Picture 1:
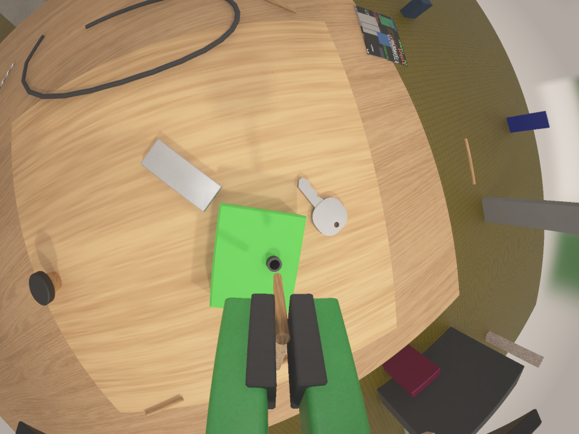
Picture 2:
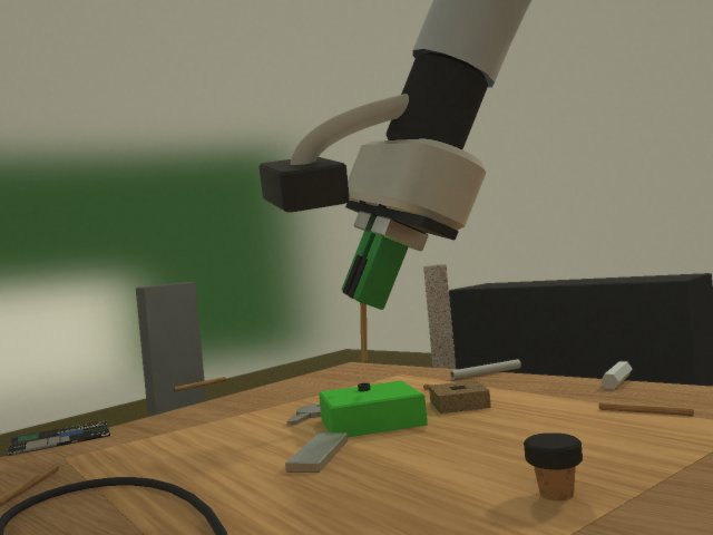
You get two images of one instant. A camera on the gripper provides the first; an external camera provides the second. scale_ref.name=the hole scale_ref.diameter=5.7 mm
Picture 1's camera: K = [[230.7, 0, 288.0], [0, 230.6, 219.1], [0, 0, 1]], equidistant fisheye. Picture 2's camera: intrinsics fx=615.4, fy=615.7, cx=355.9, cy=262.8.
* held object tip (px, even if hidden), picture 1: [277, 276]
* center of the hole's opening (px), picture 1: [274, 264]
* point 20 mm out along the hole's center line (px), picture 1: [283, 276]
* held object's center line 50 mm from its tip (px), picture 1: [282, 334]
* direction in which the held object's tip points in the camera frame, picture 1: [-0.07, -0.10, 0.99]
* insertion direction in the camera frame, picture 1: [-0.26, -0.09, 0.96]
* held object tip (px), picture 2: [364, 360]
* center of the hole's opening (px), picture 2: [363, 384]
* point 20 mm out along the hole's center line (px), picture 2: [361, 354]
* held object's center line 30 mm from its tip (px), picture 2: [363, 317]
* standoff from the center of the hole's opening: 15.9 mm
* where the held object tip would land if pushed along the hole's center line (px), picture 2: [366, 384]
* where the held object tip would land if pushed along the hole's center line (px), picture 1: [271, 267]

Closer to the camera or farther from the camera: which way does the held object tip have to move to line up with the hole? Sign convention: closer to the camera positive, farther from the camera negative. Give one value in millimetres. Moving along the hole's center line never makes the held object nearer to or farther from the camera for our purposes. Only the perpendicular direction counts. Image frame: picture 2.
-1.4

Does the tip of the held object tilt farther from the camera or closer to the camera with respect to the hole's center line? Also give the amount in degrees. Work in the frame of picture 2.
farther, 10°

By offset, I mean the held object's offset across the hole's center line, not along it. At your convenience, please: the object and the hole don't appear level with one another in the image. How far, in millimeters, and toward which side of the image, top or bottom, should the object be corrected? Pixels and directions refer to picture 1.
Toward the top, 1.2 mm

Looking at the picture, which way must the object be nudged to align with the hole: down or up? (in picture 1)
Up
